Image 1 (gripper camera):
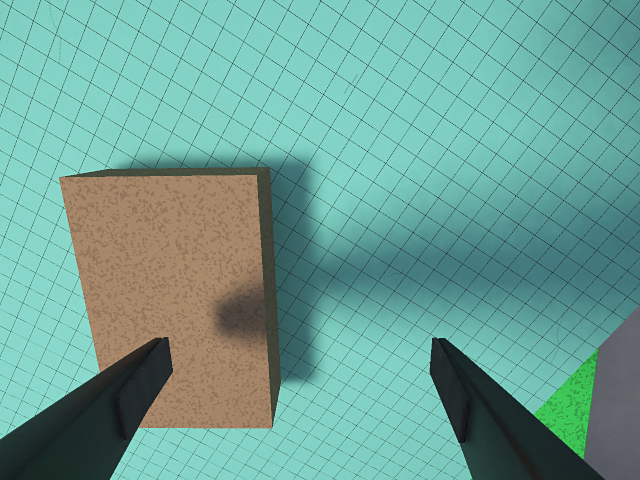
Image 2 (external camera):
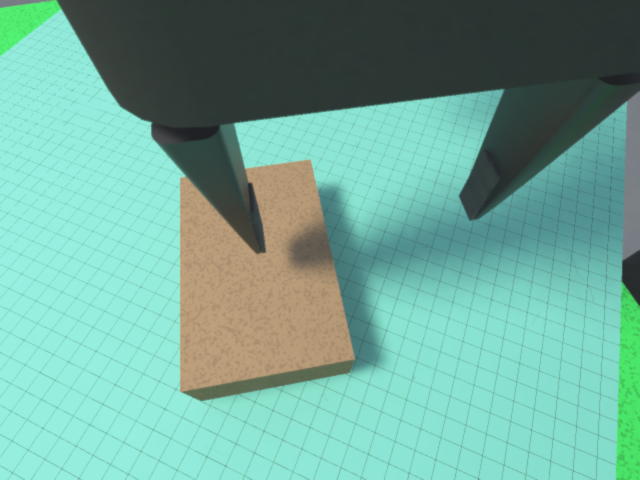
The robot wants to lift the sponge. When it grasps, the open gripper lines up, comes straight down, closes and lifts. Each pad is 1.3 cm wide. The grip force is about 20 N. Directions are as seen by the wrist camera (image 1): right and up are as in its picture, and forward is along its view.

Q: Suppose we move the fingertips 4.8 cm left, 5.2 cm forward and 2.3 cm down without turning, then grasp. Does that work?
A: Yes.

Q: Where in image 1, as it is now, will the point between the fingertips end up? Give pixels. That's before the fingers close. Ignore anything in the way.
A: (203, 368)

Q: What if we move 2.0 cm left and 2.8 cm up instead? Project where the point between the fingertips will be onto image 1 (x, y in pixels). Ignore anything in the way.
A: (238, 270)

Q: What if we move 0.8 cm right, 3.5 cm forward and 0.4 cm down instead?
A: (324, 338)

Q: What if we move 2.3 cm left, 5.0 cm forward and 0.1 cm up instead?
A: (256, 318)

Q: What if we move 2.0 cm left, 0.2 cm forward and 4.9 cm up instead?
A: (240, 208)

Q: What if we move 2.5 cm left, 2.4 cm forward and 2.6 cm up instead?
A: (240, 270)

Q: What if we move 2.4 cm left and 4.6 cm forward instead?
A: (252, 323)
